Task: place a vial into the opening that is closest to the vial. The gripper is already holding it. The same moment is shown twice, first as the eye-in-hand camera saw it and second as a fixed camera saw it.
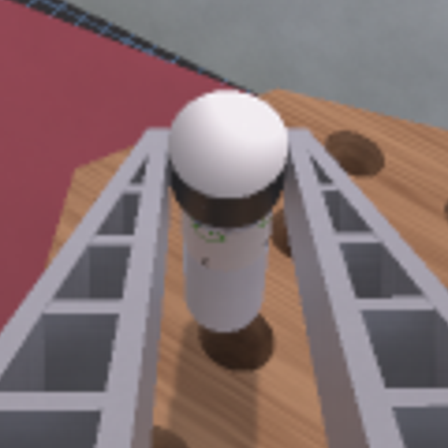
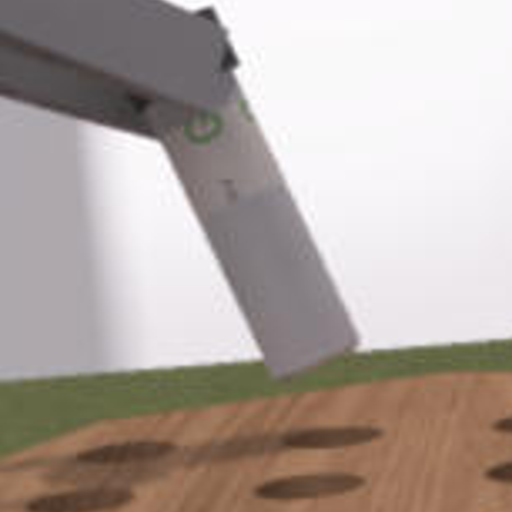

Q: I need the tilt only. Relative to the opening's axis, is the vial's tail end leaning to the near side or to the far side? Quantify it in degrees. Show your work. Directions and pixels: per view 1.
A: Tip at [224, 294]
50 mm back along its center line: [227, 177]
If it were straight, that would be at [286, 116]
The difference has a component of 64.5 px to the near side
At about 3.89 px/mm, that's 64.5 / 3.89 = 16.6 mm
Its tail end leans asin(16.6 / 50) = 19° that way, so its tip points to the far side
So: near side, 19°

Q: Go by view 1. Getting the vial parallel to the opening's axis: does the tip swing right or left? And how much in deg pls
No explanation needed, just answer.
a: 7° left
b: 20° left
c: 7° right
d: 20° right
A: a
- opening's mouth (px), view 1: [236, 336]
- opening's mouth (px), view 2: [333, 437]
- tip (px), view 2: [319, 364]
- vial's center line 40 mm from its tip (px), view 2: [216, 148]
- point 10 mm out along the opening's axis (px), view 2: [327, 378]
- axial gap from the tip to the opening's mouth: 11.6 mm
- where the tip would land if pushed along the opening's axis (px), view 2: [325, 431]
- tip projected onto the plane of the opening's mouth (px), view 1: [211, 329]

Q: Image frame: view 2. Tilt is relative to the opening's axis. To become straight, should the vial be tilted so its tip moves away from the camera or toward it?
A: It should be tilted so its tip moves away from the camera.
